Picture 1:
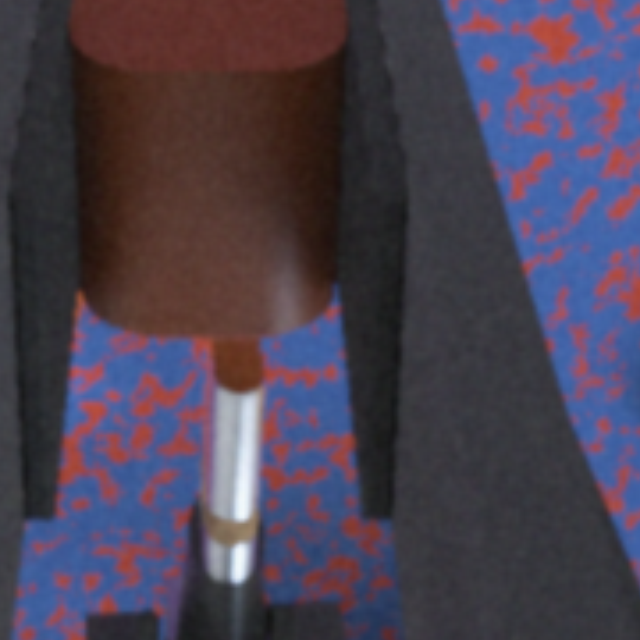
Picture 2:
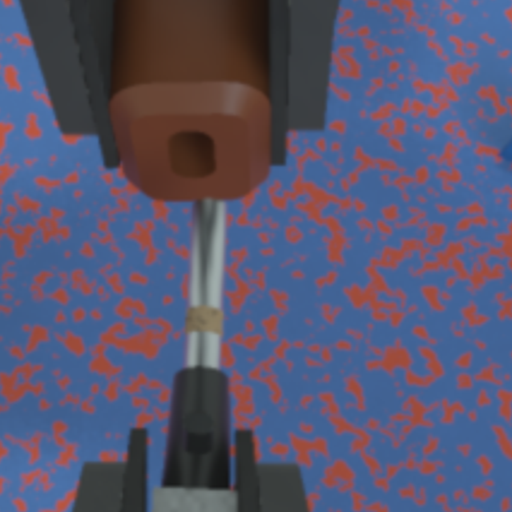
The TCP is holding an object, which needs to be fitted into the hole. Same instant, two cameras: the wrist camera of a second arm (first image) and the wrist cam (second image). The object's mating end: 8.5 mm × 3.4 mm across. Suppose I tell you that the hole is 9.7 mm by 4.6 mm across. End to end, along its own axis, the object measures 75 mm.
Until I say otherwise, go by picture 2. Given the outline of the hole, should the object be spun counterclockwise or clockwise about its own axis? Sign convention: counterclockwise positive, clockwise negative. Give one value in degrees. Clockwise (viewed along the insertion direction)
3

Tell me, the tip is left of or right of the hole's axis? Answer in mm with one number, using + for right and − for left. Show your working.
Tip at (209, 216), hole at (192, 155)
Gap along the axis ≈ 7.2 mm
Pushed straight in, it lands at (210, 151)
Its miss has a component of 18.1 px right
Scale that way ≈ 10.05 px/mm
Offset = 18.1 / 10.05 = 1.8 mm
Answer: 1.8

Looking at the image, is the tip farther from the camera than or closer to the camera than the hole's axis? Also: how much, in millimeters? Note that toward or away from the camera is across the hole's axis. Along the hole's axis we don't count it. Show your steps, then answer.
Picture 2: tip at (209, 216), hole at (192, 155)
Picture 1: tip at (236, 350), hole at (208, 255)
Let g be the gap along the axis, d the offset away from picture 2's camera, and s the offset to the right in picture 2
s ≈ 1.8 mm
In picture 2 it looks 5.8 mm out along the axis: 0.87 g + 0.49 d = 5.8
In picture 1 it looks 6.1 mm out along the axis: 0.78 g - 0.63 d - 0.04 s = 6.1
Solving: g = 7.2 mm, d = -0.9 mm
Answer: 0.9 mm closer
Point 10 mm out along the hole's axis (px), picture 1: (208, 375)
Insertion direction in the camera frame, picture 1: [0.00, -0.88, -0.47]
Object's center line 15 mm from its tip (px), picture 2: (202, 362)
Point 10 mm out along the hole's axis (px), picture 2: (190, 246)
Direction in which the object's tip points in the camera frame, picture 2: [0.05, -0.95, 0.29]
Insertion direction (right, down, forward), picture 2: [0.02, -0.95, 0.32]
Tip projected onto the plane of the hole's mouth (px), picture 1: (237, 262)

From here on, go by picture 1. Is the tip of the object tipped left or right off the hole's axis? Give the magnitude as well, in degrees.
2° right

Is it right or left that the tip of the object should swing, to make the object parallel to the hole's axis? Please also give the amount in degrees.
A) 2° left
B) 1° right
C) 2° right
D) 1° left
A

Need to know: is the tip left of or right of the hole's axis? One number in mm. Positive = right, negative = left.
1.9
